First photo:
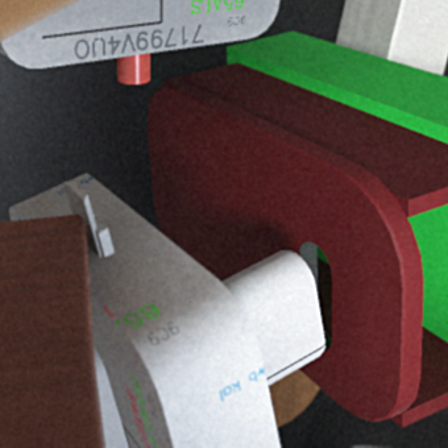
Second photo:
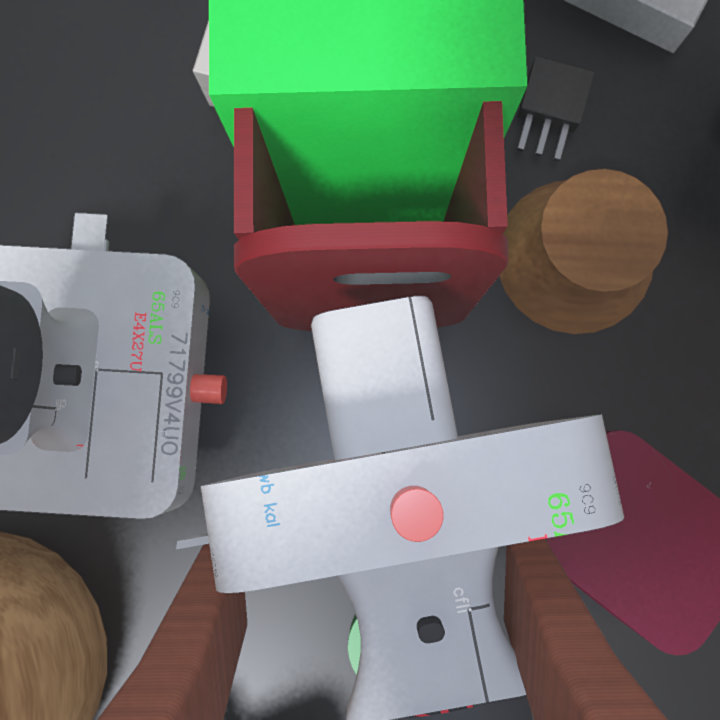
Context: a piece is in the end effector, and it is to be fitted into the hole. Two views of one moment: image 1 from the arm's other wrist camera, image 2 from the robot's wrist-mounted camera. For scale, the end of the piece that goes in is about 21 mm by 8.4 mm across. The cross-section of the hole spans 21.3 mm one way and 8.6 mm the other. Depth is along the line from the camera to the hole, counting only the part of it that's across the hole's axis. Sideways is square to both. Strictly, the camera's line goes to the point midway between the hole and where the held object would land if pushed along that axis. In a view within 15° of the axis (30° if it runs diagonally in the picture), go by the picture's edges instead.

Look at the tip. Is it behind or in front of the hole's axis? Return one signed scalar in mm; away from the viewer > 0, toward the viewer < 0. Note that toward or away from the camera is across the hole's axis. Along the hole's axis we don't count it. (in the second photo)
-5.1
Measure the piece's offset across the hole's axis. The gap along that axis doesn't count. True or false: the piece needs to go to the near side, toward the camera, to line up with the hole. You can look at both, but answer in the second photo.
False
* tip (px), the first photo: [304, 301]
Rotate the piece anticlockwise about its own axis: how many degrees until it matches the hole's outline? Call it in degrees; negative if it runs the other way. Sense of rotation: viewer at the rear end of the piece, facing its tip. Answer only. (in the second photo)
0
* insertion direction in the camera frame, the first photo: [0.92, -0.22, 0.33]
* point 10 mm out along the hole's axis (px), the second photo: [393, 333]
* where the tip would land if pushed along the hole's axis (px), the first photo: [334, 290]
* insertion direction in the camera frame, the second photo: [-0.02, -0.99, 0.10]
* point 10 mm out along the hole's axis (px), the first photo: [269, 313]
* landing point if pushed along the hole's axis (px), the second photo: [369, 272]
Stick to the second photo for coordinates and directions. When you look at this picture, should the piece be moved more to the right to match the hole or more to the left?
right
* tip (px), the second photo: [370, 308]
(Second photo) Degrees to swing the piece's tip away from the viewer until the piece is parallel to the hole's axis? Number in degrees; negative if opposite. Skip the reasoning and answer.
0
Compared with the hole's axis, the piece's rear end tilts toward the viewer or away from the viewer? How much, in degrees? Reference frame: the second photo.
0°
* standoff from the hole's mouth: 6.3 mm
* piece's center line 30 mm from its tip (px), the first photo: [152, 384]
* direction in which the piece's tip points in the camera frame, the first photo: [0.88, -0.36, 0.29]
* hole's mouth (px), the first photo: [315, 296]
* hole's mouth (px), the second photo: [392, 278]
